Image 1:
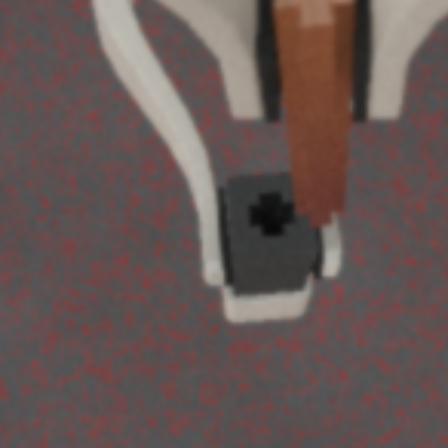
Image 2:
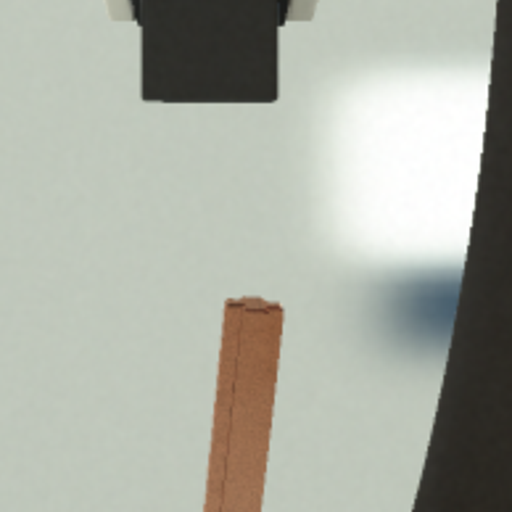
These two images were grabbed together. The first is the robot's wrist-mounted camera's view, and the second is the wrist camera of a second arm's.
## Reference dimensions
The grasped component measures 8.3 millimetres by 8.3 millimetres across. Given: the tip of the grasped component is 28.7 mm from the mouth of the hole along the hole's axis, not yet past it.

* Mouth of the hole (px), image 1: (272, 213)
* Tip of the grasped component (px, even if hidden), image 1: (319, 203)
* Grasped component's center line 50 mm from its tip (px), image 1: (316, 90)
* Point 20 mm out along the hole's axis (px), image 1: (277, 182)
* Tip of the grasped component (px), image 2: (254, 302)
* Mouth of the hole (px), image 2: (210, 101)
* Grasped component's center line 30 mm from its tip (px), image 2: (233, 492)
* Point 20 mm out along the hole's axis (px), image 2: (210, 251)
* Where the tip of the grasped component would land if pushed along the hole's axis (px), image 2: (254, 100)
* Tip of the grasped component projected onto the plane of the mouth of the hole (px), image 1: (307, 246)

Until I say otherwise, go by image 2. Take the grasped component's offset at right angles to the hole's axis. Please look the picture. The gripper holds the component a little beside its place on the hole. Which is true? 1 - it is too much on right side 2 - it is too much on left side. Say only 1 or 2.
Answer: 1

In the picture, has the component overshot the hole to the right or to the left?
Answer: It has overshot to the right.

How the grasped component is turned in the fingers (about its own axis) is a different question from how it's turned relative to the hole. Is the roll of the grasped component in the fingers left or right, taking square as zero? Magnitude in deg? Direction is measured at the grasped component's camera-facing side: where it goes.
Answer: Left, 4 degrees

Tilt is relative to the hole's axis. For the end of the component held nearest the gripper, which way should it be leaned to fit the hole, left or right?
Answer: right

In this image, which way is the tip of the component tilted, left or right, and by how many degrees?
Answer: Right, 5 degrees

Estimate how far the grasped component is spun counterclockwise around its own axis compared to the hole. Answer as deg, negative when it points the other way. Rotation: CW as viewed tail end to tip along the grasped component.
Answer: -2

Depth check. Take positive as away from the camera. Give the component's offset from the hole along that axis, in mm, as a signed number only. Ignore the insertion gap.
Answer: +7

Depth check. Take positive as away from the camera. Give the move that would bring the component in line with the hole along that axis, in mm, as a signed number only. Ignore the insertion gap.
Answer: -7
